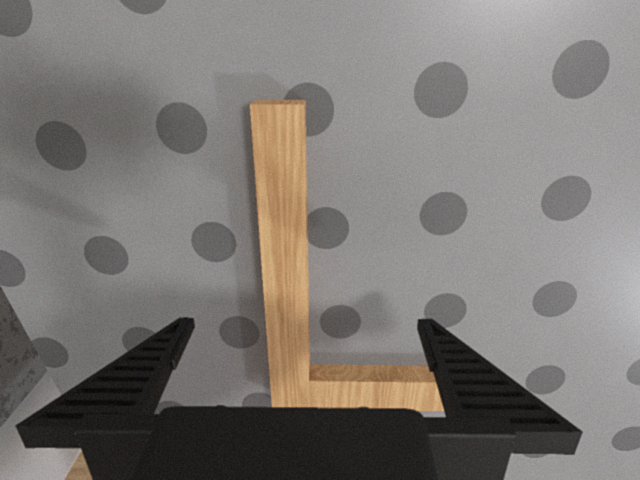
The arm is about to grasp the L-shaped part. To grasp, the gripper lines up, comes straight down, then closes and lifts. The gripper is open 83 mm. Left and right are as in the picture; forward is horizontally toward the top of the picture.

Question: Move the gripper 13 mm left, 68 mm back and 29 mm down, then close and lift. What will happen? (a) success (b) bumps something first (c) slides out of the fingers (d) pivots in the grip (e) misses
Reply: b

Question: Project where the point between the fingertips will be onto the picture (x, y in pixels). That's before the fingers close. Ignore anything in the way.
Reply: (284, 397)

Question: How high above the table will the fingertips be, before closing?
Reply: 5 mm
